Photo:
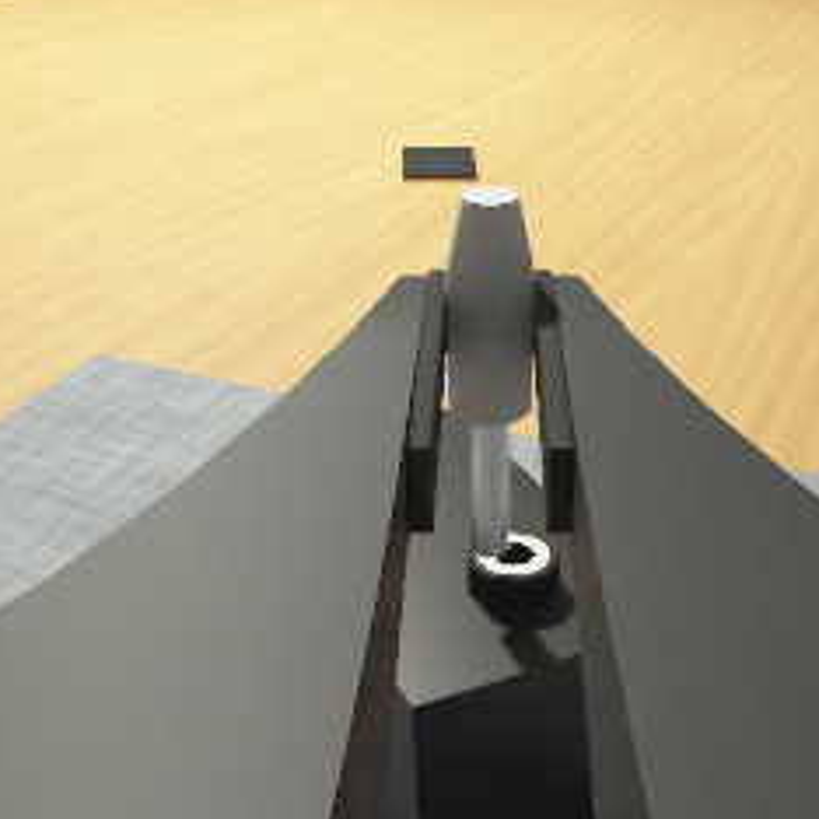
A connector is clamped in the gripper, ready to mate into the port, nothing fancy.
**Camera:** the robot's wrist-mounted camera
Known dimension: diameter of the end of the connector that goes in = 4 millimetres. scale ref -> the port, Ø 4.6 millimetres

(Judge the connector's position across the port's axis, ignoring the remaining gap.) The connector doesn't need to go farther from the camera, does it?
Yes, it does.
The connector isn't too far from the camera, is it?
No, it isn't.
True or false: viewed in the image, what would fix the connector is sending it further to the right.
True
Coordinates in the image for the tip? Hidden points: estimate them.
(490,551)
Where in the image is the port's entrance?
(513,554)
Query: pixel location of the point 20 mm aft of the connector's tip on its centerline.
(490,388)
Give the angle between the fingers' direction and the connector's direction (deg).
89.6
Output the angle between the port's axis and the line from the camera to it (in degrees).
54.6
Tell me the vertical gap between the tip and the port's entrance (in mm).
3
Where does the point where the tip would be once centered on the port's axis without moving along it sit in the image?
(514,535)
